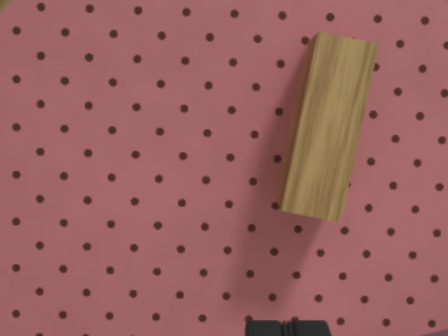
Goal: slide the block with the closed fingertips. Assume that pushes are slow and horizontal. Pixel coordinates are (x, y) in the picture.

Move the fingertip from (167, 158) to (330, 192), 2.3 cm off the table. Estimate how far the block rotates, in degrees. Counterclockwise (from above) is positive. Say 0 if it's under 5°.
35
